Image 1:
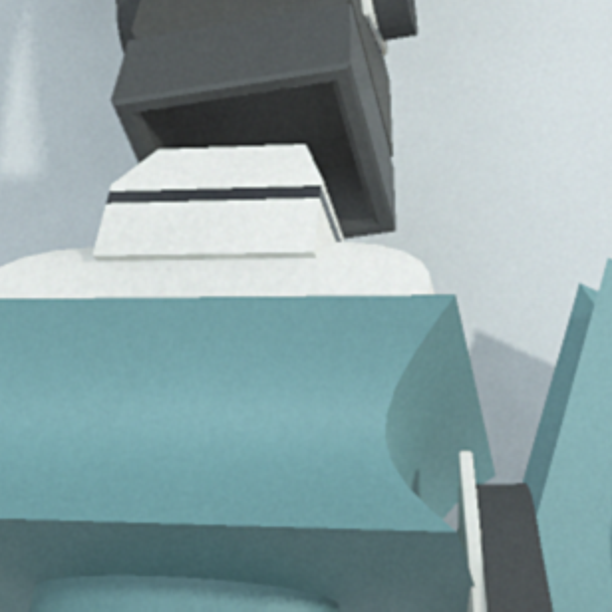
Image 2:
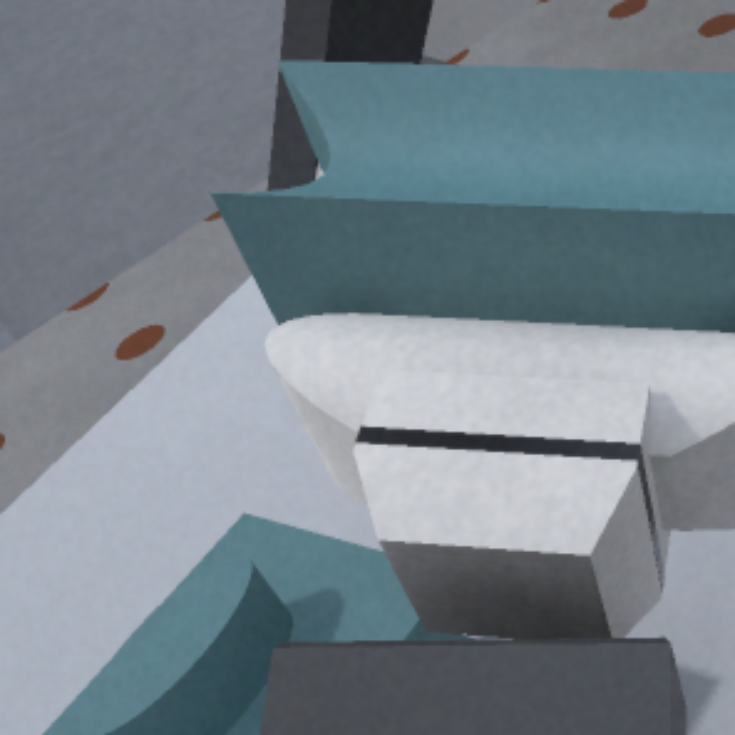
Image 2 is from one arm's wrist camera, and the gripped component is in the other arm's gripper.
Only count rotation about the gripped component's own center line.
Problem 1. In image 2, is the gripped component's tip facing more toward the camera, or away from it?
Toward
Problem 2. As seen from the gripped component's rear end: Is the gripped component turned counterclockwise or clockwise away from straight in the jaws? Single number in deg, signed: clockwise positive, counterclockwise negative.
-7
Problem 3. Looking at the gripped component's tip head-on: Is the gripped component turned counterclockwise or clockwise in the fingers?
Clockwise
